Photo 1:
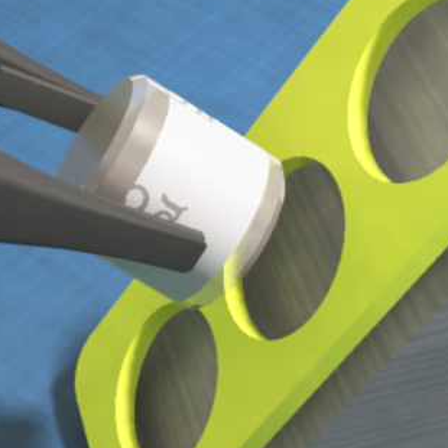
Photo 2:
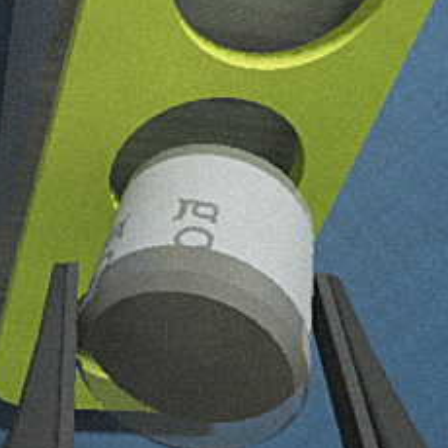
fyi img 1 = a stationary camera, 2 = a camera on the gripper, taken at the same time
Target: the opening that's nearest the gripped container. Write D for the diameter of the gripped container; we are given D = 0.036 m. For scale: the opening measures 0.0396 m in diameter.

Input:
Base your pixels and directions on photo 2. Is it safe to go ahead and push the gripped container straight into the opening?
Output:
Not yet. Tilt the gripped container's tail end 16 deg right and 13 deg away from the camera, pivoting on its leading end. Then guide it straight in.
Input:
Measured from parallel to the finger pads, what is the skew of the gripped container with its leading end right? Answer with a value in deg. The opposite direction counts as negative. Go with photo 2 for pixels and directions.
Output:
15
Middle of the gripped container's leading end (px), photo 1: [237, 237]
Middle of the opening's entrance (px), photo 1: [281, 247]
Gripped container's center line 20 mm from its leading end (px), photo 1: [157, 189]
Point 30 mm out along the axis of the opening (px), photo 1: [164, 213]
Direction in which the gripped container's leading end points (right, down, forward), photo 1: [0.82, 0.50, 0.26]
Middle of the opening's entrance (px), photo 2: [207, 176]
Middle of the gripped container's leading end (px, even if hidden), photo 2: [215, 219]
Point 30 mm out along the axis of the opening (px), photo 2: [242, 300]
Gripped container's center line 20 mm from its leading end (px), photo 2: [200, 294]
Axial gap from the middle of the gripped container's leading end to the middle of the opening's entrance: 11 mm
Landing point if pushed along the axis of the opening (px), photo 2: [204, 179]
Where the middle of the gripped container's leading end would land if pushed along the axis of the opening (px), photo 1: [278, 249]
